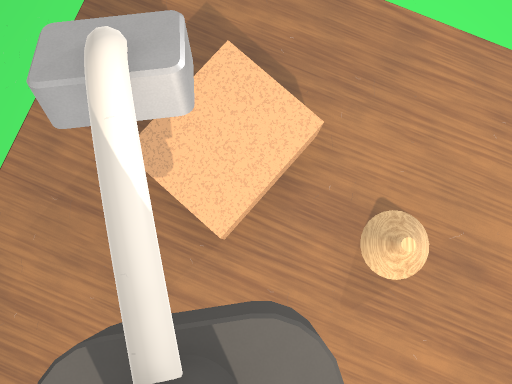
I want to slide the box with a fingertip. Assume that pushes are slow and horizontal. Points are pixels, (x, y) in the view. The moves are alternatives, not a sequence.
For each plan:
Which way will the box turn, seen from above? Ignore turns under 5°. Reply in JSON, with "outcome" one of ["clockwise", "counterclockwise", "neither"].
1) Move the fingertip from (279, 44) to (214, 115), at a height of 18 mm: {"outcome": "counterclockwise"}
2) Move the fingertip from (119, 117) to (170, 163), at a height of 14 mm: {"outcome": "counterclockwise"}
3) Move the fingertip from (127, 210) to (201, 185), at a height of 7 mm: {"outcome": "counterclockwise"}
